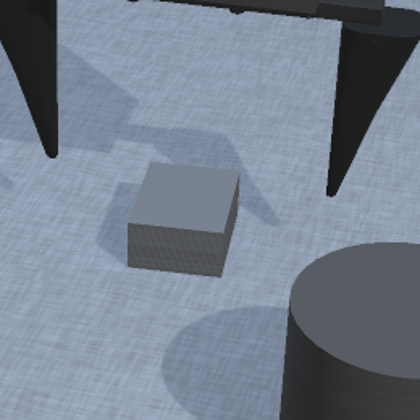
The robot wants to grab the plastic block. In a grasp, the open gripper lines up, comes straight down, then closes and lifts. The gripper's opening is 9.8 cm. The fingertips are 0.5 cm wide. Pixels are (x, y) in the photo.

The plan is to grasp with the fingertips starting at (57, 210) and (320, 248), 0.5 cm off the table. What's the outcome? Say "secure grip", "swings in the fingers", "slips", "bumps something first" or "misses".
secure grip
